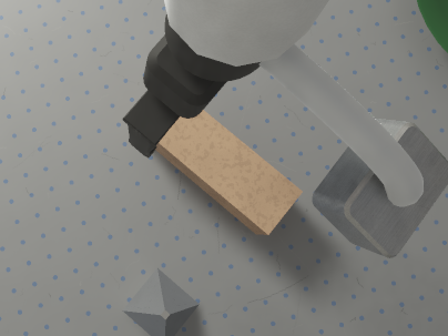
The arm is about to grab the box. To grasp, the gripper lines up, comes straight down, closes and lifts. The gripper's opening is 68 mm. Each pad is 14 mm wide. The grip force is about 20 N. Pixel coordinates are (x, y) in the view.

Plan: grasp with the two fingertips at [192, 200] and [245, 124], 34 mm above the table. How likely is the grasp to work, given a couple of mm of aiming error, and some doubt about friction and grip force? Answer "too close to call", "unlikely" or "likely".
likely
